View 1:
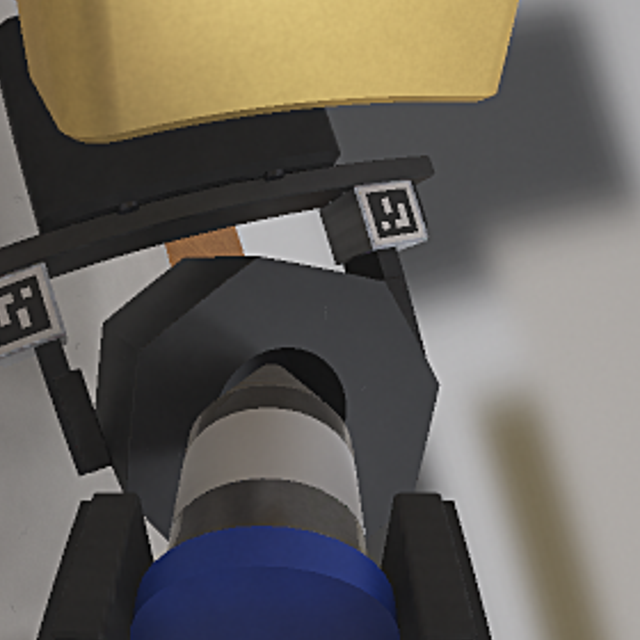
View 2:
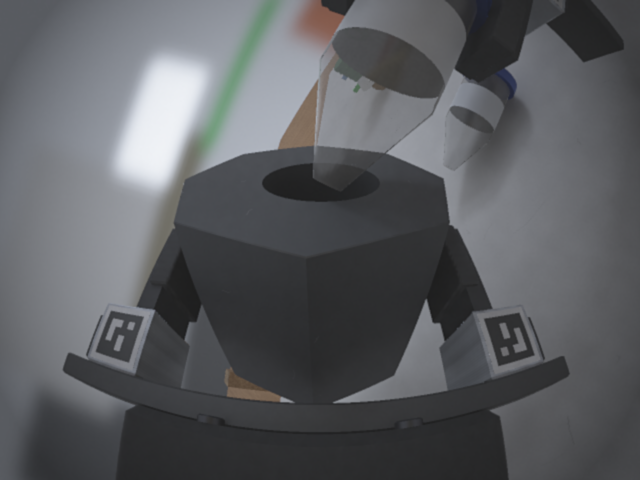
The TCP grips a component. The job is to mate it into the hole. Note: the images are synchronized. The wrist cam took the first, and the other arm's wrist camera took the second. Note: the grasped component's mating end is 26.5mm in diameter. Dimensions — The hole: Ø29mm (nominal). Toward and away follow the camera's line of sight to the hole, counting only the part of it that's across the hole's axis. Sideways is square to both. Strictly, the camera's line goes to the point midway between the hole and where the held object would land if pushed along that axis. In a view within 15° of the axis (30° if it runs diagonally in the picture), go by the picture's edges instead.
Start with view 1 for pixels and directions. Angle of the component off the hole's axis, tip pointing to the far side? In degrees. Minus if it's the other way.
+9

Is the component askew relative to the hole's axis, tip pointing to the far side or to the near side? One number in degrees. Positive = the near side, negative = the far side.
-9

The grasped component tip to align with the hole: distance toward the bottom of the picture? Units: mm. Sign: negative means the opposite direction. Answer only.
+5.6

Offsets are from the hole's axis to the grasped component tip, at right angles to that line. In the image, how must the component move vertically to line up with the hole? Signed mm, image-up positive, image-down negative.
-5.6 mm

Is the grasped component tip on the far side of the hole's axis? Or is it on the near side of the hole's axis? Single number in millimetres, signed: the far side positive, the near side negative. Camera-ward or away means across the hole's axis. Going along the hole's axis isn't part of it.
-7.5

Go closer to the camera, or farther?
Farther.

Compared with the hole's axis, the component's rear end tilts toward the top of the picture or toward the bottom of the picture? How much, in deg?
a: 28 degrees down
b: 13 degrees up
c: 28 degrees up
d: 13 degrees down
a
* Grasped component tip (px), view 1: (271, 378)
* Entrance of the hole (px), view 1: (283, 418)
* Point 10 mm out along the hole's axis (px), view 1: (304, 432)
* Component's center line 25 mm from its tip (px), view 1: (269, 460)
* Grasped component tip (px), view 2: (327, 184)
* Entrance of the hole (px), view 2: (320, 178)
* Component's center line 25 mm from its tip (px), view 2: (378, 83)
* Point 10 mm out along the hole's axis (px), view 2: (321, 138)
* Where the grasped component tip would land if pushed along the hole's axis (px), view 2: (326, 192)
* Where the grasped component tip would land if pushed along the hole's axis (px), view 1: (268, 377)

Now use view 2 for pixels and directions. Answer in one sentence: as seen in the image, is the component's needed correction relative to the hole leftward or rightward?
Its needed correction is leftward.
